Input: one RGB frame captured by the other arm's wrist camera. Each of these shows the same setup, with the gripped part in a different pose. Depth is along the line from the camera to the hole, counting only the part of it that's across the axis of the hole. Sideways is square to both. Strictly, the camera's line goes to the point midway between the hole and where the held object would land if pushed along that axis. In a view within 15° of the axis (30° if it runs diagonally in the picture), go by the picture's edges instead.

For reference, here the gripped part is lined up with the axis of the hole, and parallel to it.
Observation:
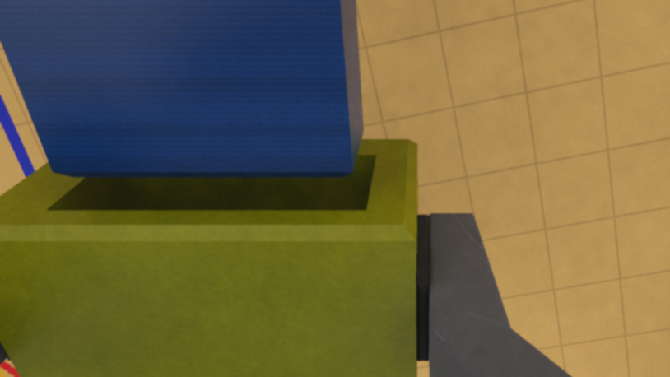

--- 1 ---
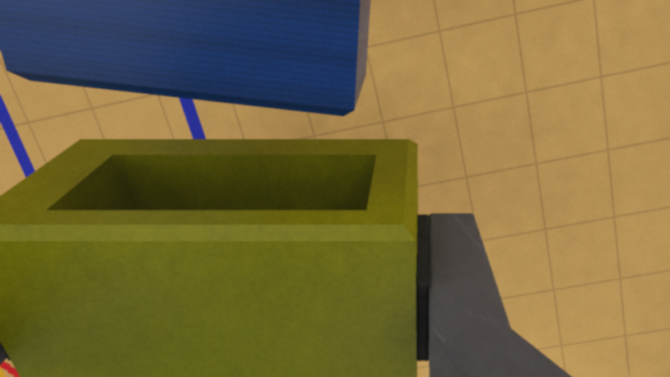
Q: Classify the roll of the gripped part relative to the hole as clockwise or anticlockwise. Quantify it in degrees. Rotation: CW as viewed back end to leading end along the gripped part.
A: 0 degrees
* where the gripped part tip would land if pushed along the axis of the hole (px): (228, 188)
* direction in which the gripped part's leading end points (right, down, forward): [-0.12, 0.84, 0.53]

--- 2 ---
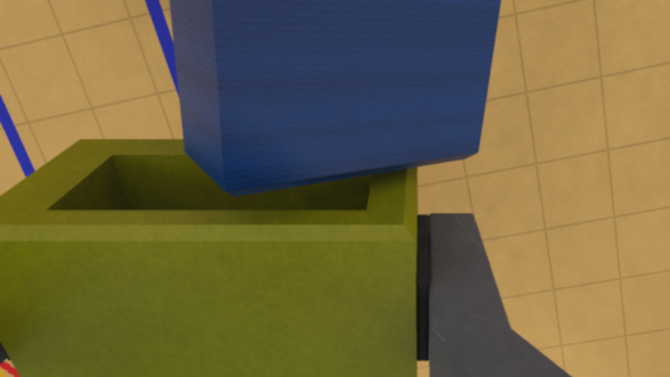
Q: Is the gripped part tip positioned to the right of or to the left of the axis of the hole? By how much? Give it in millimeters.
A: right, 15.2 mm
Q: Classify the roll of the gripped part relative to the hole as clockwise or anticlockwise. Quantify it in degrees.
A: anticlockwise, 37 degrees
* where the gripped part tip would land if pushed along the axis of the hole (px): (344, 178)
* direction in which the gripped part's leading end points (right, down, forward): [-0.10, 0.89, 0.44]

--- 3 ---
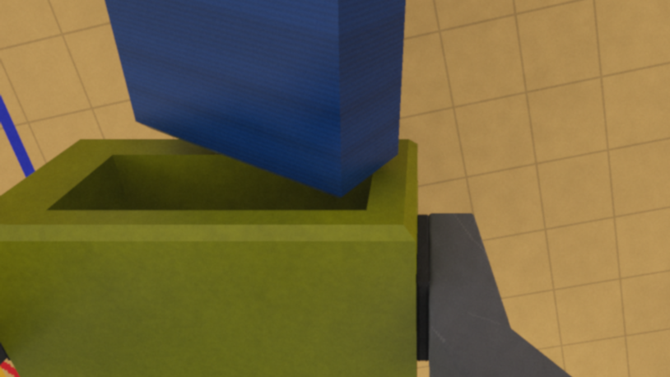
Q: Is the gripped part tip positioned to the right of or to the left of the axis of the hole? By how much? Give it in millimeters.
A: right, 5.8 mm
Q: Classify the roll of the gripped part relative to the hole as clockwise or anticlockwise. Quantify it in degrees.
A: clockwise, 28 degrees
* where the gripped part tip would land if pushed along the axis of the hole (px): (267, 158)
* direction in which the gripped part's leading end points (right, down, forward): [-0.07, 0.81, 0.59]

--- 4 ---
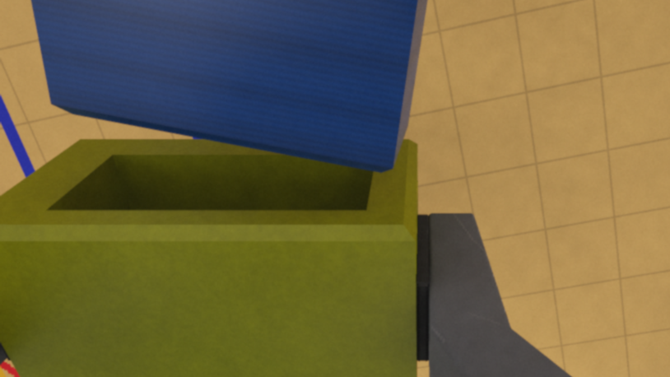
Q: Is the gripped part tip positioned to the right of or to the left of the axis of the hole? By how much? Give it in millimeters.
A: right, 3.5 mm
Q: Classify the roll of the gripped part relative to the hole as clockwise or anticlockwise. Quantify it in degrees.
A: clockwise, 5 degrees
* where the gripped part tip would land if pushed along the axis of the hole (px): (259, 201)
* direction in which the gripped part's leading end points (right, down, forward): [-0.16, 0.85, 0.51]

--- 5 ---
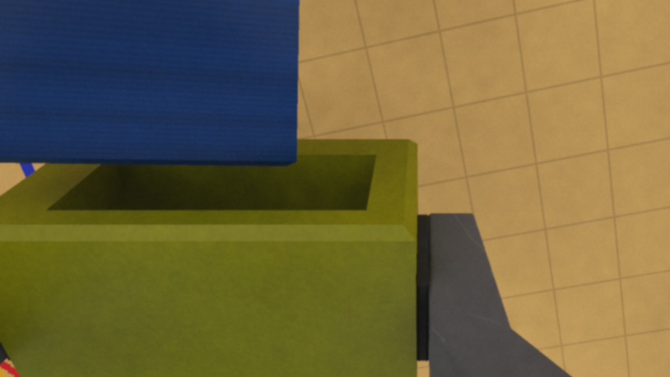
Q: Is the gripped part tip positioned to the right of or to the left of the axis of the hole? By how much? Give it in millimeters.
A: left, 8.0 mm
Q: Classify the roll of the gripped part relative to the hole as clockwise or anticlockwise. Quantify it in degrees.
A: anticlockwise, 15 degrees
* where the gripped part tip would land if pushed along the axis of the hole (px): (161, 178)
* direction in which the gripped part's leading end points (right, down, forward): [-0.14, 0.84, 0.52]

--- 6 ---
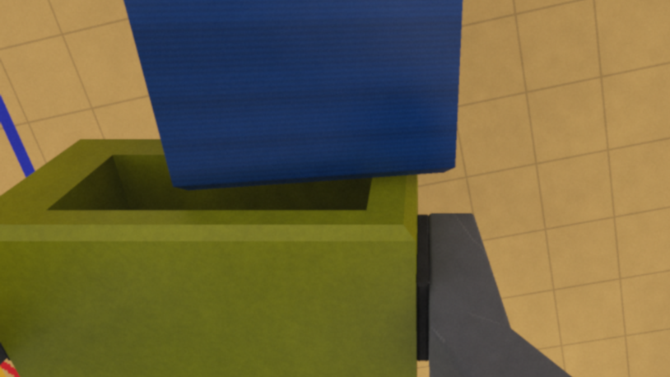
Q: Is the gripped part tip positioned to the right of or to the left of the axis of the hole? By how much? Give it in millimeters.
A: right, 12.5 mm
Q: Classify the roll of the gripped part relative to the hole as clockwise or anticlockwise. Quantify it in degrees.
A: anticlockwise, 10 degrees
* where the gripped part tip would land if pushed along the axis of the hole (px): (319, 165)
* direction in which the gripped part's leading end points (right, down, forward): [-0.01, 0.84, 0.54]

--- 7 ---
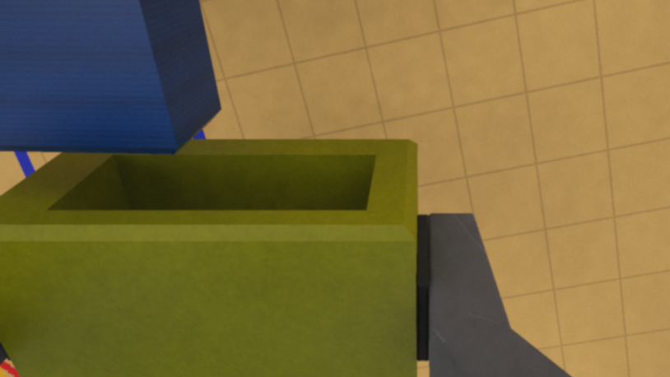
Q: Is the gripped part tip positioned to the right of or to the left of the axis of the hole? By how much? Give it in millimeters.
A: left, 16.9 mm
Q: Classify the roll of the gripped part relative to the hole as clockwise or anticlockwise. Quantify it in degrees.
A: clockwise, 3 degrees
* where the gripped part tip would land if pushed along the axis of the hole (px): (82, 180)
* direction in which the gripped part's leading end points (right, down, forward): [0.00, 0.85, 0.53]
